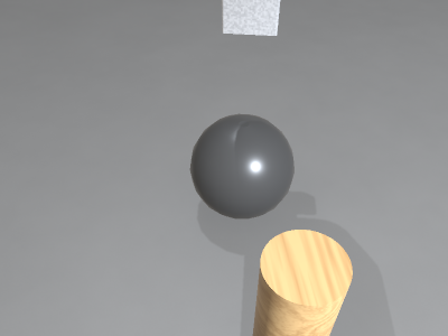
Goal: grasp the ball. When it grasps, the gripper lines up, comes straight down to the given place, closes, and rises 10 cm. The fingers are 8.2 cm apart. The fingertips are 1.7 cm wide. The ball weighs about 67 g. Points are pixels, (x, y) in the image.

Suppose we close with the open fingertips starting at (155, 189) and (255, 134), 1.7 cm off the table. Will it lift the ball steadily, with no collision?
No
